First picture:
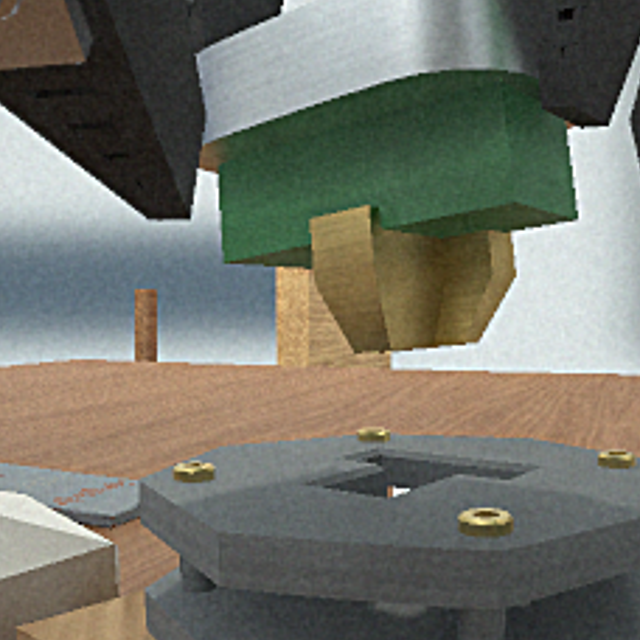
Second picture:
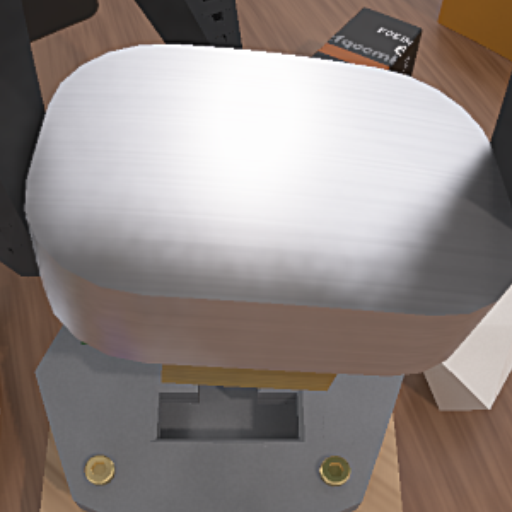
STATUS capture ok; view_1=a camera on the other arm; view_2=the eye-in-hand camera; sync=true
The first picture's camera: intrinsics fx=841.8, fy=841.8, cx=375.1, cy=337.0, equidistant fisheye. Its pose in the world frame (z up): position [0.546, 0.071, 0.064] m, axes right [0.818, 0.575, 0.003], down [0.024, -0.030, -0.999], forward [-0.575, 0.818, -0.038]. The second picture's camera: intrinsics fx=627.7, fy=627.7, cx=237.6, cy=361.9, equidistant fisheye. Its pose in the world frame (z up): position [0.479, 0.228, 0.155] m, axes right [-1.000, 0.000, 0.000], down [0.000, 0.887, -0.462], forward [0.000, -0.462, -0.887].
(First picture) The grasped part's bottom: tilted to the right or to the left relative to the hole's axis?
Right
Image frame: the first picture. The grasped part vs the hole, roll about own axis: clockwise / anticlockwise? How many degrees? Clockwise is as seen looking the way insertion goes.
0 degrees
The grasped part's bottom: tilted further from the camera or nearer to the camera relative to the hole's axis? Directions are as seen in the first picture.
Nearer
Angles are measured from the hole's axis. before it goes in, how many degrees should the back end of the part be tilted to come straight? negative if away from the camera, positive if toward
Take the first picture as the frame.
+4°
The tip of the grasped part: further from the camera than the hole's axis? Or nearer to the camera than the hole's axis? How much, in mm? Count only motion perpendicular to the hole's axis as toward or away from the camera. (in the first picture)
3.4 mm further
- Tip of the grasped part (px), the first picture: x=404, y=349
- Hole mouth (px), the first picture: x=404, y=472
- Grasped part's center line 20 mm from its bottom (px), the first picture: x=391, y=214
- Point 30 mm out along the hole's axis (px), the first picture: x=405, y=262
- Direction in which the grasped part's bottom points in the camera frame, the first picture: [0.09, 1.00, -0.04]
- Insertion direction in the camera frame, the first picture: [0.00, 1.00, 0.04]
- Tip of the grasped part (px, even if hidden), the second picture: x=238, y=342
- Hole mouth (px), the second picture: x=228, y=373
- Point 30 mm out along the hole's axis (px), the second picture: x=225, y=290
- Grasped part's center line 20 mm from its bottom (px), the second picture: x=254, y=279
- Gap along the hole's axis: 17.4 mm
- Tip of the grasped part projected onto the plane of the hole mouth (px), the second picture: x=238, y=385
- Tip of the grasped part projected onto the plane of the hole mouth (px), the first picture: x=403, y=467
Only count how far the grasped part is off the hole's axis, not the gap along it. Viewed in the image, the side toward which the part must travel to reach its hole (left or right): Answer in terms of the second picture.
Left
